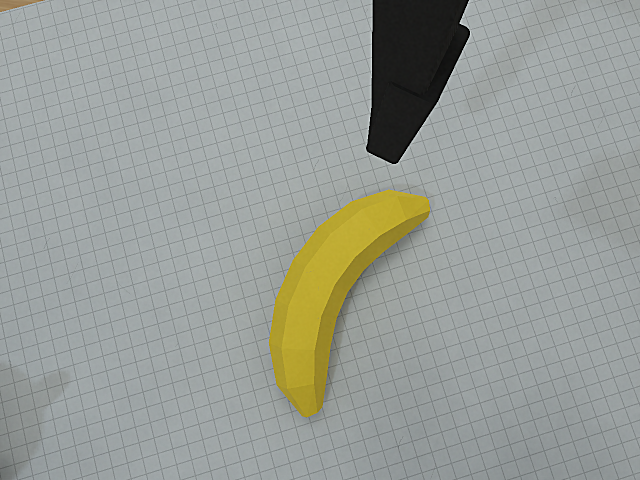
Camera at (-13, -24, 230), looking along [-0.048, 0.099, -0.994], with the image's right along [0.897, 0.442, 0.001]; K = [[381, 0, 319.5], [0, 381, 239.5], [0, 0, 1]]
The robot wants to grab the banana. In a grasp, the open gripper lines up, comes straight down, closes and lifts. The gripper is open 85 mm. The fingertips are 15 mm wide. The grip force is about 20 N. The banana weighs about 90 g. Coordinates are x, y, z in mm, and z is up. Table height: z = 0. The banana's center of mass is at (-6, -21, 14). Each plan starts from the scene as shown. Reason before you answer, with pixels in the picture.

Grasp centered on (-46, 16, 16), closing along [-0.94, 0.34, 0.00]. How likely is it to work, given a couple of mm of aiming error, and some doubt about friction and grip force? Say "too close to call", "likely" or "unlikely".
Open fingertips: (247, 142) and (350, 246)
Their height above the table: 16 mm
Way in: a finger hits the banana at (349, 264).
Answer: unlikely

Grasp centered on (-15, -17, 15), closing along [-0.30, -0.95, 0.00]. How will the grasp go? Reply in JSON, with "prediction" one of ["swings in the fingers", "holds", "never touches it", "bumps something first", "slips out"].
Open fingertips: (269, 325) and (373, 216)
Their height above the table: 15 mm
Way in: a finger hits the banana at (371, 205).
Answer: {"prediction": "bumps something first"}

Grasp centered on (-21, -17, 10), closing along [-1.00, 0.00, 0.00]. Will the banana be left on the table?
Open fingertips: (247, 233) and (379, 298)
Their height above the table: 10 mm
Way in: clear.
The fingers overlap it by 21 mm from their tips.
Width at the pads: 36 mm
Once gripped, the pads press on it head-on.
Weight: about 90 g
Center of mass: (332, 283), 8 mm horizontally from the middle of where it's gripped
The pads can hold that.
Answer: No.
